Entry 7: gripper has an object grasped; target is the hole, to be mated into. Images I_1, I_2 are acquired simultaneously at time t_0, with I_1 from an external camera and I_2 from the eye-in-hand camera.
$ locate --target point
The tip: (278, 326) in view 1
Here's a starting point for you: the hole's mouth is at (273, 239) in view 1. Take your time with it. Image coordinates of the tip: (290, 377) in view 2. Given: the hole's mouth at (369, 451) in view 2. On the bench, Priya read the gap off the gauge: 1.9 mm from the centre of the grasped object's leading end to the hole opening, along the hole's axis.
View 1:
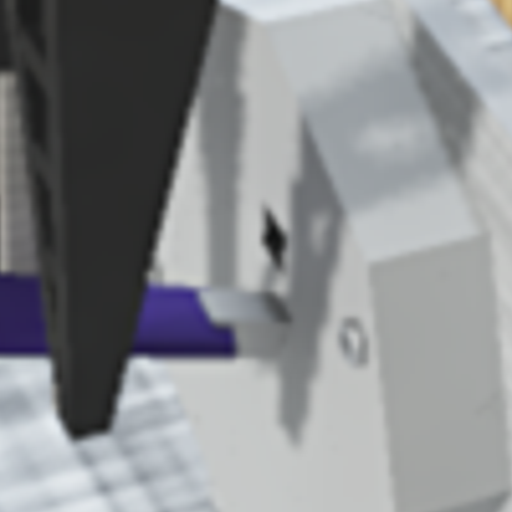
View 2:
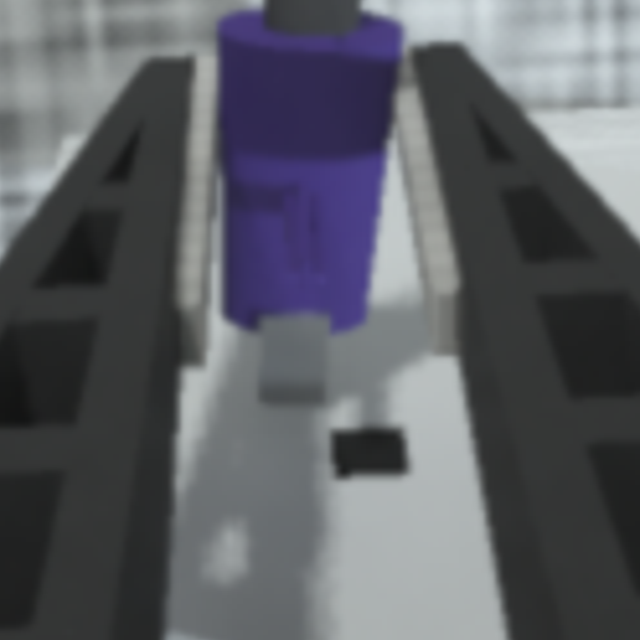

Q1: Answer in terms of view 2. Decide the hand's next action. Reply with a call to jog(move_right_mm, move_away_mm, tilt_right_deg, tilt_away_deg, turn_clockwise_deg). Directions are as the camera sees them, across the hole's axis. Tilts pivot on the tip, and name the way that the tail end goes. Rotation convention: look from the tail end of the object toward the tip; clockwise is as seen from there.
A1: jog(6.5, -7.7, -5, 16, 0)
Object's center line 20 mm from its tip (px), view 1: (125, 319)
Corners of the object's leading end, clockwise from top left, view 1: (277, 292), (293, 322), (279, 360), (263, 330)
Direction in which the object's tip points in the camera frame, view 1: [0.88, -0.04, 0.48]
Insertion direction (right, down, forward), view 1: [0.90, -0.29, 0.33]
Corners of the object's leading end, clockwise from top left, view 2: (257, 350), (321, 351), (323, 406), (257, 405)
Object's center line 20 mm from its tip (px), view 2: (300, 209)
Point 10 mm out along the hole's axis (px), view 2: (364, 343)
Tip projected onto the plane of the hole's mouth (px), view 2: (291, 397)
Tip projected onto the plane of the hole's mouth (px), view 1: (293, 322)
